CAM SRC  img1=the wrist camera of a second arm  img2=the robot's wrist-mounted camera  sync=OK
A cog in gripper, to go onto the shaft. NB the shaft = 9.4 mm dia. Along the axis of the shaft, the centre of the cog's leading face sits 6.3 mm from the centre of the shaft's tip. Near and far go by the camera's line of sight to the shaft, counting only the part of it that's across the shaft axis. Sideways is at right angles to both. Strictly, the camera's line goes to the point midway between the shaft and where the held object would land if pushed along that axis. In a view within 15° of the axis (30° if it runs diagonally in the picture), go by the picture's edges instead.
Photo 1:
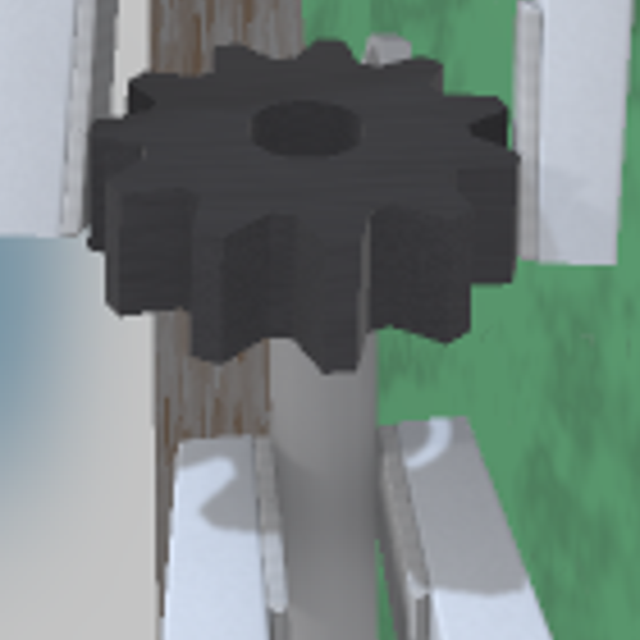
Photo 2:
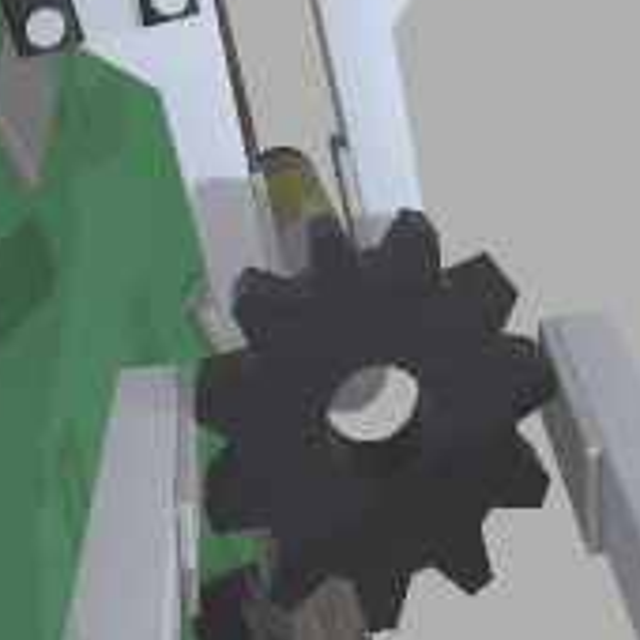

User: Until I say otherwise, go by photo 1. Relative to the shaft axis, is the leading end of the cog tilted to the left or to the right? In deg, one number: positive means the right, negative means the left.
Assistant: -2

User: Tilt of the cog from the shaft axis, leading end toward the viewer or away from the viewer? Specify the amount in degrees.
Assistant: 0°

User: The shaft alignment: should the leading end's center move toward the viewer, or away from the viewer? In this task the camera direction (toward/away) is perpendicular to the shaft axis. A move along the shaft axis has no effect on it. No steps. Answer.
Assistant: Toward

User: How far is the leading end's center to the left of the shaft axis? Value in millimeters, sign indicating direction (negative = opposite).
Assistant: +1.6

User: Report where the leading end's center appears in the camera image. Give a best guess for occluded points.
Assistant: [303, 241]

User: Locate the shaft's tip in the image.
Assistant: [322, 312]

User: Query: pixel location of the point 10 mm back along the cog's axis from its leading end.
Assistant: [306, 134]

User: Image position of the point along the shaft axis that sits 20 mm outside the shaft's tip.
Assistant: [320, 97]

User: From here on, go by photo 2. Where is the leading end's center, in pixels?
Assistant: [369, 388]

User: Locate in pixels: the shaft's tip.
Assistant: [347, 367]

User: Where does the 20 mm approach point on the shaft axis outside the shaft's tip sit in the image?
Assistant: [370, 428]

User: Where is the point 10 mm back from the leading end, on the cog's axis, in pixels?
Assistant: [378, 420]

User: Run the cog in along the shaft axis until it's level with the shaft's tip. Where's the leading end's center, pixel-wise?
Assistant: [362, 370]

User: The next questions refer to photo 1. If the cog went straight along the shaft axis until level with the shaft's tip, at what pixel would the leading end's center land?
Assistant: [304, 308]

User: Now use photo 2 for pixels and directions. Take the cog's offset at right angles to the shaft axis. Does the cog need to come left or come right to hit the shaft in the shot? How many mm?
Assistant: Left, 1.4 mm

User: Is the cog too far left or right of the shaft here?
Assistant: right
